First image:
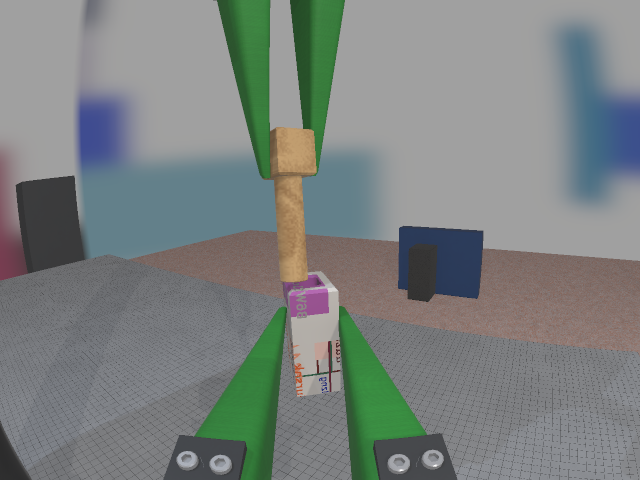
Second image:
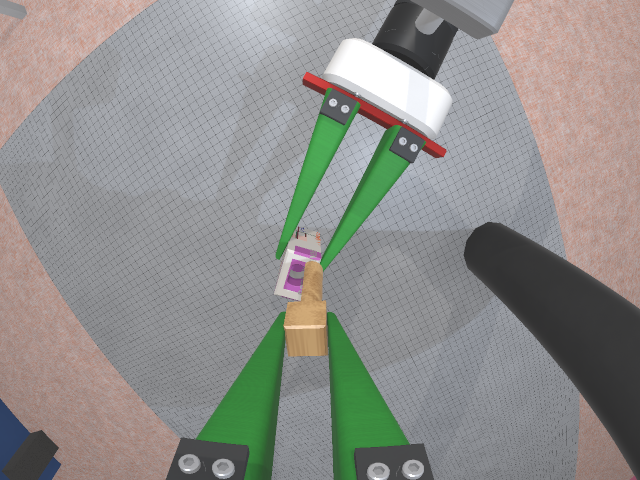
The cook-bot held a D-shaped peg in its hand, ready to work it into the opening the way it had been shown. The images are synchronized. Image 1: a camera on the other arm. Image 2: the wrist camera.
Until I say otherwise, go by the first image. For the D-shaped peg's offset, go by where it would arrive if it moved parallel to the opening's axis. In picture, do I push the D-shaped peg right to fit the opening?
Yes

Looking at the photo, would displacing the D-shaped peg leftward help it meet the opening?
No

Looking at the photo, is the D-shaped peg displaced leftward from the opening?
Yes

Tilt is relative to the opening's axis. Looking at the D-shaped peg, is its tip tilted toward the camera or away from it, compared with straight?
toward

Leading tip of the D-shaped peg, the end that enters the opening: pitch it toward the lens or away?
Away

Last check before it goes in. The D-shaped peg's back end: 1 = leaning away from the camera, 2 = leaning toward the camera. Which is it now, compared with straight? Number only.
1

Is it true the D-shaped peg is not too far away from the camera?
Yes

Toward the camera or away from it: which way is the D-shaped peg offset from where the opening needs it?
Toward
